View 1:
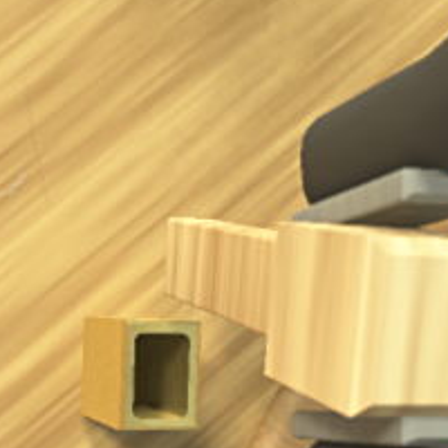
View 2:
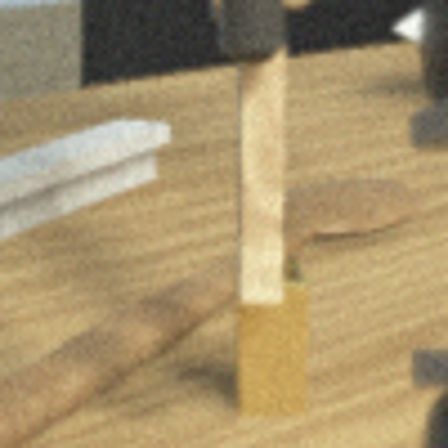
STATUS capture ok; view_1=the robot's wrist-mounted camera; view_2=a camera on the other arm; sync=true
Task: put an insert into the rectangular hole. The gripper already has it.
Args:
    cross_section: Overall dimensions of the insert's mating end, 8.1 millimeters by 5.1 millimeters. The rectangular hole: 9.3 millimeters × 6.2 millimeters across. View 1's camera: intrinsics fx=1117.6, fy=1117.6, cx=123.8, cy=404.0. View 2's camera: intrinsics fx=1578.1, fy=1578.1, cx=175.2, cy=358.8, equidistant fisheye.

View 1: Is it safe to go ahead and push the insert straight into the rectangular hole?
Not yet. Tilt the insert's back end 7° up in the image, pivoting on its tip. Shift the insert 12.8 mm down in the image and 2.0 mm towards the camera. Then push it straight in.
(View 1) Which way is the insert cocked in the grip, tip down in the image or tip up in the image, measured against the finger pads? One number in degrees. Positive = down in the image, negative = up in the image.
-12
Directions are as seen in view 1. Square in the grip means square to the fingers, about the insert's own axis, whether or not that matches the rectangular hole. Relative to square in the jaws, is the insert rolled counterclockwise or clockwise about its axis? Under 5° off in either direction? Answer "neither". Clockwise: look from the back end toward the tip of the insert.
neither
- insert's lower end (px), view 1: (188, 257)
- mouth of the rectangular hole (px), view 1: (161, 375)
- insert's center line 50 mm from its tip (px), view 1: (433, 327)
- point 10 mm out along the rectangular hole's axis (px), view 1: (191, 382)
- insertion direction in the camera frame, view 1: [-0.27, -0.09, 0.96]
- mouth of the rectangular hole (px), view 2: (271, 270)
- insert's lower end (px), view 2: (259, 295)
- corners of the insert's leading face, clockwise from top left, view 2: (237, 289), (277, 289), (283, 301), (240, 301)
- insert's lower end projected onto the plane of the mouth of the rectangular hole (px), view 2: (259, 300)
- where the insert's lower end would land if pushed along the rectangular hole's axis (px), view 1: (186, 257)
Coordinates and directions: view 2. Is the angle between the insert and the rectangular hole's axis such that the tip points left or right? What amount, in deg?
0°
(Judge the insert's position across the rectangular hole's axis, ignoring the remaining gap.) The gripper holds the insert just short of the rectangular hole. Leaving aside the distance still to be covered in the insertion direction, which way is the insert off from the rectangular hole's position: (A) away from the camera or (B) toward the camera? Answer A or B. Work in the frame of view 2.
B
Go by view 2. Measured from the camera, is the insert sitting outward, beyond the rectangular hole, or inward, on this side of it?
Inward
